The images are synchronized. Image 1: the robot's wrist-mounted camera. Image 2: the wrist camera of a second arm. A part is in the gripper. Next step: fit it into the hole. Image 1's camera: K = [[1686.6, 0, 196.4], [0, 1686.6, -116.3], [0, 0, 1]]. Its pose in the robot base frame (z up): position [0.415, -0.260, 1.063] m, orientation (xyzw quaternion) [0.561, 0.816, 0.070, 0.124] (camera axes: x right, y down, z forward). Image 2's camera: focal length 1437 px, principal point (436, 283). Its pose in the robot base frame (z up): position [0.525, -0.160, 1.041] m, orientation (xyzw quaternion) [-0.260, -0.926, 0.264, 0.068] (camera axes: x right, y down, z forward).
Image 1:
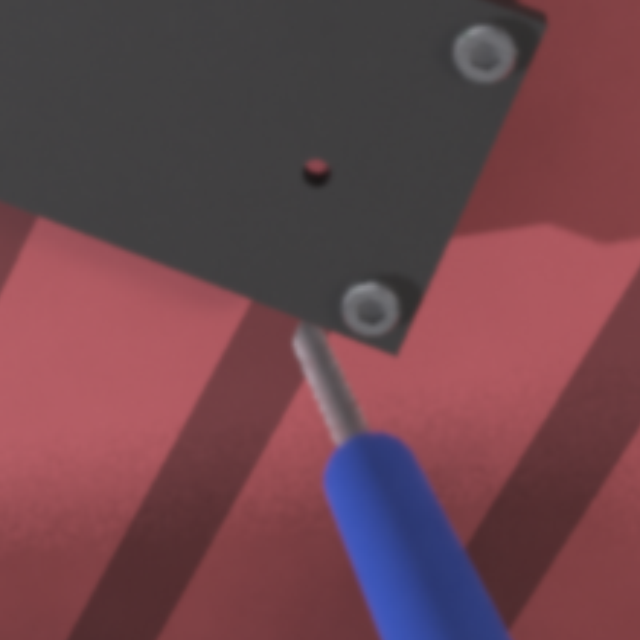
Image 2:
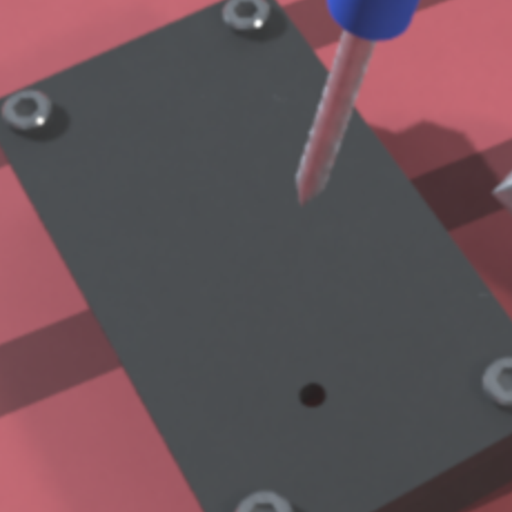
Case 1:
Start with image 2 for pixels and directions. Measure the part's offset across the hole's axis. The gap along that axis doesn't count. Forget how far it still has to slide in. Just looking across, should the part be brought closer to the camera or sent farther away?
closer
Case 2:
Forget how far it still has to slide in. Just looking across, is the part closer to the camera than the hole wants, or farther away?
farther away
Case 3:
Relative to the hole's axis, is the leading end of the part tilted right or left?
Left
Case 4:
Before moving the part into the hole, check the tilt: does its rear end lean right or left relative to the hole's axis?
Right
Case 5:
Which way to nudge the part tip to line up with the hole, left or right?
Left
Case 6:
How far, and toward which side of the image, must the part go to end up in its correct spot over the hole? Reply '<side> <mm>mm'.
left 2.5mm
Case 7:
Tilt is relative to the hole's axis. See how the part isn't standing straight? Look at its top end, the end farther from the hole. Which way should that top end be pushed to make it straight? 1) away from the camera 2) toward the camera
1
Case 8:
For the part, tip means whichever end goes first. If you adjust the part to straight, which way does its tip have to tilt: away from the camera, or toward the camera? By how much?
Toward the camera, 5 degrees
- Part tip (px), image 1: (301, 323)
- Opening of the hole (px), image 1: (316, 174)
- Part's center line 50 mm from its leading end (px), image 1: (429, 604)
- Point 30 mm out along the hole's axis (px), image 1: (300, 298)
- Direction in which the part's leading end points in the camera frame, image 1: [-0.11, -0.11, 0.99]
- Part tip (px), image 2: (302, 205)
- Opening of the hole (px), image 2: (312, 395)
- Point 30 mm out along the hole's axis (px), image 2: (289, 268)
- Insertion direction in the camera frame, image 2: [0.01, 0.52, 0.85]
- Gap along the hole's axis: 39.7 mm
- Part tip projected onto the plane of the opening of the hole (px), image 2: (331, 383)
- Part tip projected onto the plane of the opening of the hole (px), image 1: (323, 153)
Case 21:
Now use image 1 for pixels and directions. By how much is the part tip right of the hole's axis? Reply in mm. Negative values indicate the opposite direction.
+0.5
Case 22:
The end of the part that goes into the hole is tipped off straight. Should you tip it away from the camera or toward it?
toward
